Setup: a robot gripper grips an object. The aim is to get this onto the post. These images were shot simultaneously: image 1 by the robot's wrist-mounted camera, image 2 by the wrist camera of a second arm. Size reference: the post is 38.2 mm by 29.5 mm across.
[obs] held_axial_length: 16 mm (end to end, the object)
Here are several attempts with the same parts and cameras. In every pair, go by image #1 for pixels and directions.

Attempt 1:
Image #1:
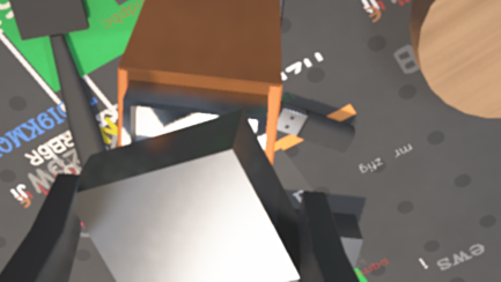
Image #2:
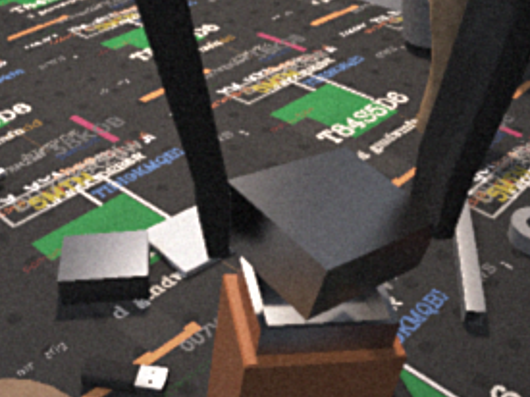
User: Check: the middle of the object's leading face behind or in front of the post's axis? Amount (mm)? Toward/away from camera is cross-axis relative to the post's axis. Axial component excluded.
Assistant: 0.4 mm in front
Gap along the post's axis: 13.4 mm

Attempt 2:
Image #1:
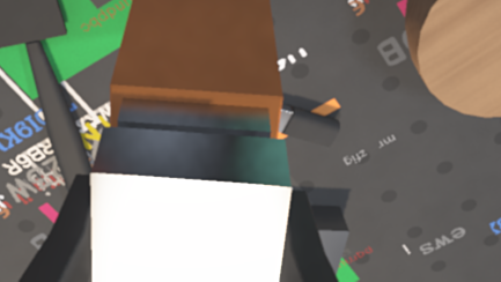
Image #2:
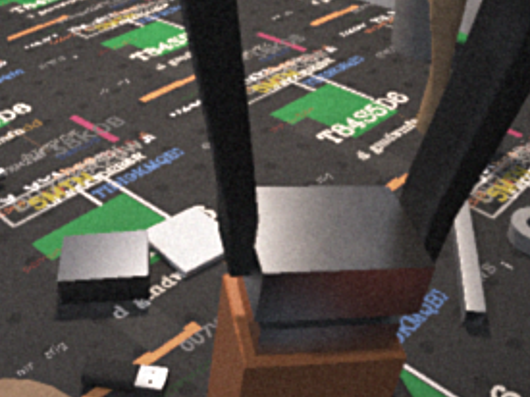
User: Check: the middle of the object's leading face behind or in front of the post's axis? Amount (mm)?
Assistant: 0.0 mm
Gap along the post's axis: 5.2 mm

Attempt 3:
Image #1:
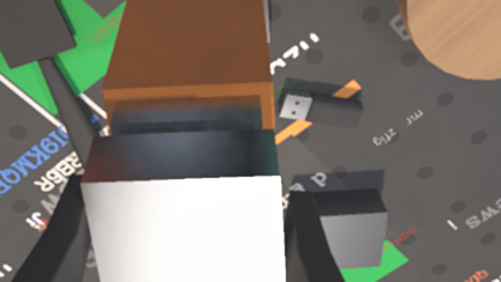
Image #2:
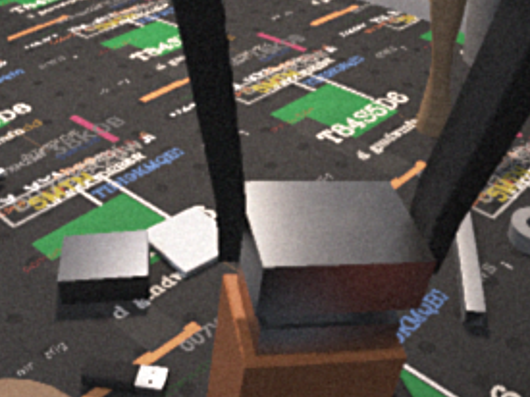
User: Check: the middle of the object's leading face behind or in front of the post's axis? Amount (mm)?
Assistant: 0.5 mm behind
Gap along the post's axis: 6.5 mm
